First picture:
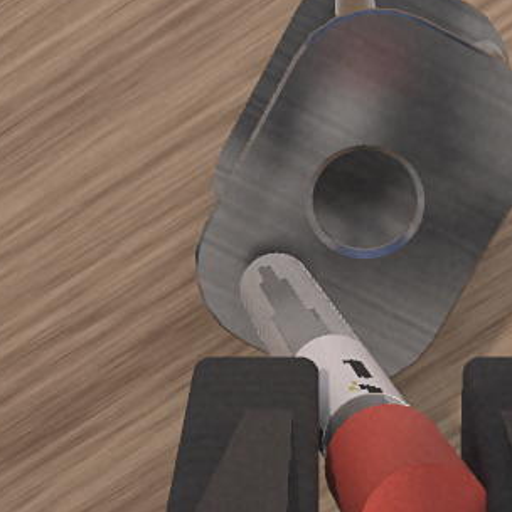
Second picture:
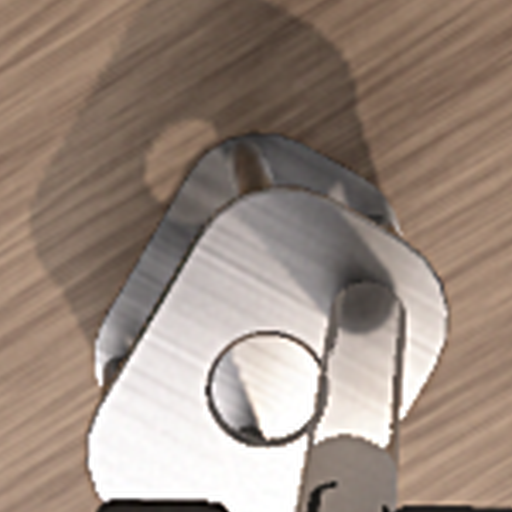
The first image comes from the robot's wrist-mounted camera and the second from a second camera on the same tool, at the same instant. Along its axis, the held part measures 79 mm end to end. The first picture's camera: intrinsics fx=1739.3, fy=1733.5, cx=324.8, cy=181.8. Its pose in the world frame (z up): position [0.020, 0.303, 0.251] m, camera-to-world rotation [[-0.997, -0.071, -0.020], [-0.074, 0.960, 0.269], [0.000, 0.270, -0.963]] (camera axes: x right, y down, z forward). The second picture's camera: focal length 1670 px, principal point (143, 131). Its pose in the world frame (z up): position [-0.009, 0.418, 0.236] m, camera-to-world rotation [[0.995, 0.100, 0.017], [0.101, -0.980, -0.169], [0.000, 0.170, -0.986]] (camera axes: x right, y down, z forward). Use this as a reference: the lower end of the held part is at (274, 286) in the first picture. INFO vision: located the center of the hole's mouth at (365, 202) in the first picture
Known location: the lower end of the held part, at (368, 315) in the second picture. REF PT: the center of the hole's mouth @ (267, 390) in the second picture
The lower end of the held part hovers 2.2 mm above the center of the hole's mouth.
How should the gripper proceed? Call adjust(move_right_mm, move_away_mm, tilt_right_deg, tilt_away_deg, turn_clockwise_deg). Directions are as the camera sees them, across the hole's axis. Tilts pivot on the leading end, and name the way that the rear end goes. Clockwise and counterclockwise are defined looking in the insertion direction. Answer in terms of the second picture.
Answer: adjust(-13.3, 5.3, 11, -2, 0)
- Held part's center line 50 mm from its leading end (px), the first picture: (353, 411)
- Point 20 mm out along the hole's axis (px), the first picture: (369, 255)
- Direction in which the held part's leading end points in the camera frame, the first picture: [-0.17, -0.17, 0.97]
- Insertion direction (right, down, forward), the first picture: [0.00, -0.27, 0.96]
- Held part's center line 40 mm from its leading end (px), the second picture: (348, 483)
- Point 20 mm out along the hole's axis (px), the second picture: (281, 454)
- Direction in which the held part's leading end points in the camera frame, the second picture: [0.17, -0.26, 0.95]
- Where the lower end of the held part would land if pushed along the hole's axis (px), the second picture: (365, 309)
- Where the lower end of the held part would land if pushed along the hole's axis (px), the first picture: (275, 280)
